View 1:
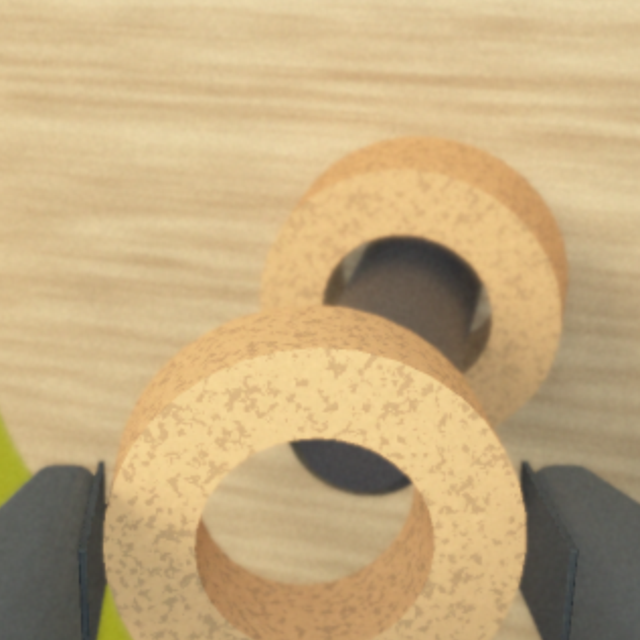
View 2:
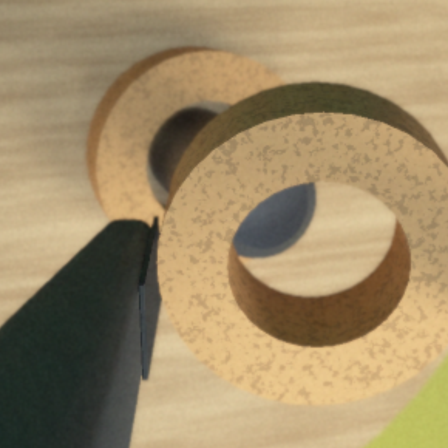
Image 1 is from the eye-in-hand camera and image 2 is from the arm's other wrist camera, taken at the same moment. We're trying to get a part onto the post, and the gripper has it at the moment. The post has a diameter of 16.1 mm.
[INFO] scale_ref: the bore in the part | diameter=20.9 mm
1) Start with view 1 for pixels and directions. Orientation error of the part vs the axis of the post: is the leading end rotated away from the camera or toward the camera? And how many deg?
away, 14°

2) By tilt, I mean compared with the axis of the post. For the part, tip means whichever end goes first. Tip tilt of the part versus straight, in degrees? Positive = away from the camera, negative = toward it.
+14°

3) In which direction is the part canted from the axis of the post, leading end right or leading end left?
left

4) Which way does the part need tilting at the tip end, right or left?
Right

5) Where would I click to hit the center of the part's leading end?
(305, 487)

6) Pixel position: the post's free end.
(355, 441)

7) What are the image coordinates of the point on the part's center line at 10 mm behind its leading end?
(312, 535)

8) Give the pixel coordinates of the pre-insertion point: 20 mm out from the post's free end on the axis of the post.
(310, 555)

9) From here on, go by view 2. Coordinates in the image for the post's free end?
(265, 205)

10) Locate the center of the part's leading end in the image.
(312, 222)

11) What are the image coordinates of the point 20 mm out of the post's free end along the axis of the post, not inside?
(319, 243)

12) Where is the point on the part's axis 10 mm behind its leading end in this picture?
(317, 256)

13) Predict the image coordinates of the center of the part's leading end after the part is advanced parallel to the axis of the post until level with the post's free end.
(286, 204)

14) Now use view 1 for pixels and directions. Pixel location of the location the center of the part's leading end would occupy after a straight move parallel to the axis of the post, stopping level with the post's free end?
(327, 435)

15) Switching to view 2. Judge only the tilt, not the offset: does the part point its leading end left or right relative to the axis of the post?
right

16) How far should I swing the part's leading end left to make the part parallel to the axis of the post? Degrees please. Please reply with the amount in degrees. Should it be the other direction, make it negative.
17
